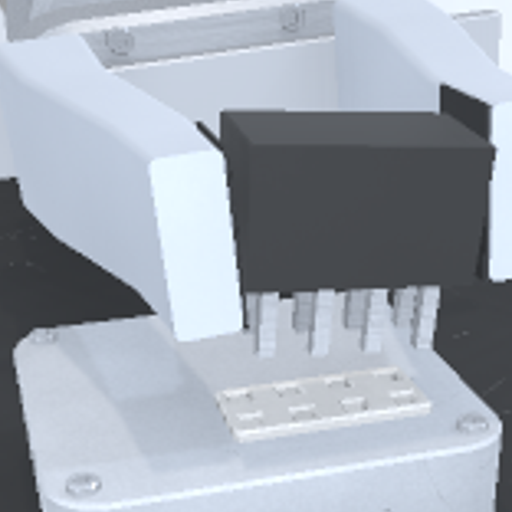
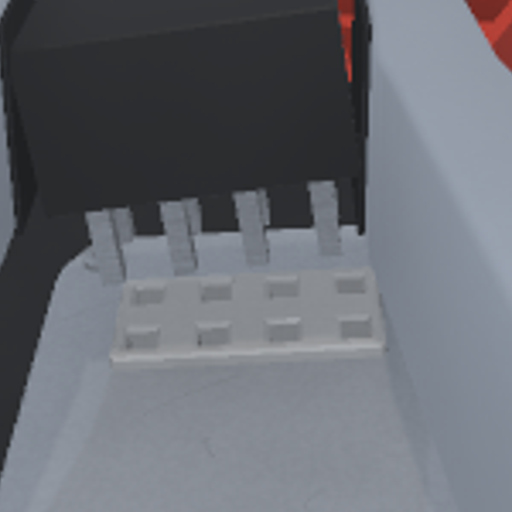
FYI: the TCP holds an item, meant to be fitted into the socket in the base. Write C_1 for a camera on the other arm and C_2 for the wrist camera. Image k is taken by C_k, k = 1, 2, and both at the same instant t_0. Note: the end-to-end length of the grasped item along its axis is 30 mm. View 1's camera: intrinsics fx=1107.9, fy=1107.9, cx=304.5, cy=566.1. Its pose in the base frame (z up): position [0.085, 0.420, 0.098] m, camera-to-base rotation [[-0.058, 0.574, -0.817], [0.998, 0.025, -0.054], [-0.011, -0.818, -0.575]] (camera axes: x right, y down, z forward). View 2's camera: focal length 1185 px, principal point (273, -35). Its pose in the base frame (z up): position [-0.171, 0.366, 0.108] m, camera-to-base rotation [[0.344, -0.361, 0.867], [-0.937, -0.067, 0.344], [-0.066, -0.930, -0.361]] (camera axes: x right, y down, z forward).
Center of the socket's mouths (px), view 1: (322, 396)
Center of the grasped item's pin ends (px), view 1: (335, 338)
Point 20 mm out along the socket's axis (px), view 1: (321, 268)
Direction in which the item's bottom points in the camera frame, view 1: [-0.08, 0.81, 0.58]
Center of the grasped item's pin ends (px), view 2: (223, 244)
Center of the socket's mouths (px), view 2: (248, 309)
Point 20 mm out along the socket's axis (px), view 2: (234, 158)
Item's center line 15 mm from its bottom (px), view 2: (201, 126)
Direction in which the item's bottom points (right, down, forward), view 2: [0.15, 0.93, 0.33]
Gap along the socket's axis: 9 mm
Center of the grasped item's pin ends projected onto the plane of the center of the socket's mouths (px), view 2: (230, 311)
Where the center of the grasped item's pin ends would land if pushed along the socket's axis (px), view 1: (335, 394)

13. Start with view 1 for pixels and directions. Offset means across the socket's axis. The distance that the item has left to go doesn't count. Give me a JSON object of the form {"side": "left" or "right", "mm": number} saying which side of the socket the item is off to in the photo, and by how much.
{"side": "right", "mm": 2}

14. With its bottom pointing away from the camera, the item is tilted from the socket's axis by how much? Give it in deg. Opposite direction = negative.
0

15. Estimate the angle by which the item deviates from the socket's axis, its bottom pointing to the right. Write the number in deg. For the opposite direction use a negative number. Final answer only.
-5

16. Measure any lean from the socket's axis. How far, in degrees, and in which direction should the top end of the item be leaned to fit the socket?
5° to the left

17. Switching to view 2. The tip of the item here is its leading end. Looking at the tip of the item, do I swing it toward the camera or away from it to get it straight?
Away

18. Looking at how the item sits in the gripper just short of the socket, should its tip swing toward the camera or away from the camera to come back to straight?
Its tip should swing 2° away from the camera.
